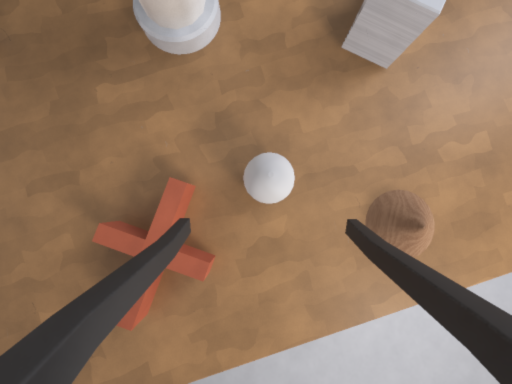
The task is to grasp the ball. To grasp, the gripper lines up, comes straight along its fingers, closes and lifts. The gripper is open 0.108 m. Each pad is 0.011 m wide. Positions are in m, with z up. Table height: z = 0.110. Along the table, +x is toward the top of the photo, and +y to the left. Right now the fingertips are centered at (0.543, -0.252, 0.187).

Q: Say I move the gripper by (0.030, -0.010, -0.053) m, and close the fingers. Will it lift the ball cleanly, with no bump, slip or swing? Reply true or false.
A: true

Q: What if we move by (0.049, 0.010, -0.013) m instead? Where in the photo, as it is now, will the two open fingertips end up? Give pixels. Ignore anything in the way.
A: (183, 159) and (323, 160)

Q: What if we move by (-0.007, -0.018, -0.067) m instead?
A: (229, 225) and (334, 226)

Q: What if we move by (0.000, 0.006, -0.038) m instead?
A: (197, 221) and (320, 221)

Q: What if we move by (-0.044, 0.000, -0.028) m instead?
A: (200, 276) and (332, 277)

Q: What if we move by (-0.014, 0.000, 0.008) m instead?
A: (186, 248) and (352, 248)

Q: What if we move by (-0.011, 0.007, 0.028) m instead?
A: (161, 250) and (356, 251)

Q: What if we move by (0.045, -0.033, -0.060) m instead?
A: (243, 174) and (350, 175)
